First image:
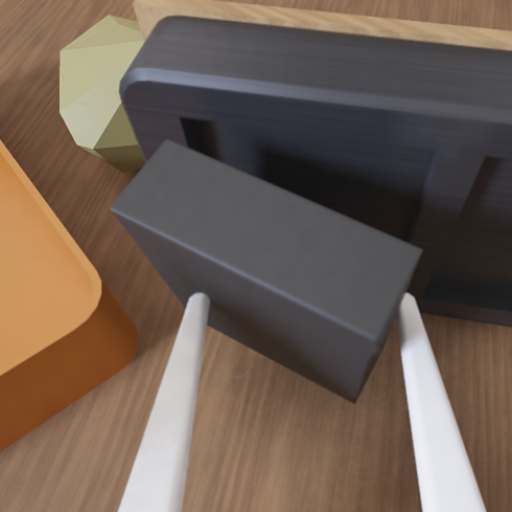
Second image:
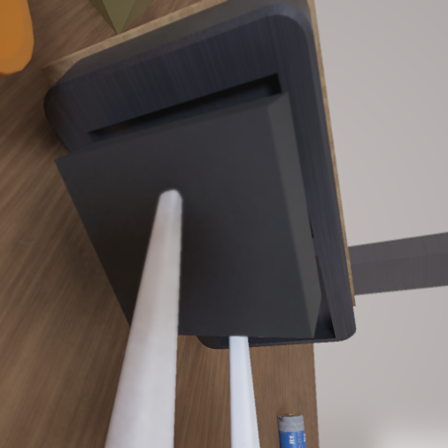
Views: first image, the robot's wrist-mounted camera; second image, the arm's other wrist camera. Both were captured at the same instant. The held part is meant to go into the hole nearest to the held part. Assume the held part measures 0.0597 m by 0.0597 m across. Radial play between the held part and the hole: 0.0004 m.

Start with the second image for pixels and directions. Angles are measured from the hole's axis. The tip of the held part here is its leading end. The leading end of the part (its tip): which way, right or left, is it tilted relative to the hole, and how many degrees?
Right, 15.3°

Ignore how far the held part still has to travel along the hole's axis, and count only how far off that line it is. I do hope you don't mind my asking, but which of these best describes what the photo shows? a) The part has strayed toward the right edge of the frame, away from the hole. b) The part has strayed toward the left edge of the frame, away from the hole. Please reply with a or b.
a

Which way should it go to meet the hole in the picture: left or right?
Left

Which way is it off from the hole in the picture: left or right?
Right

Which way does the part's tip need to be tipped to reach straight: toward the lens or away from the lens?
Toward the lens, by 12.8°.

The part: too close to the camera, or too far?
Too close

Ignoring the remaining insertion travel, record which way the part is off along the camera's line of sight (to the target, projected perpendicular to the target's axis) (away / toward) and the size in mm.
Toward, 1.2 mm

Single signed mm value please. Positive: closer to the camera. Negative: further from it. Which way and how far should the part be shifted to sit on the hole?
-1.2
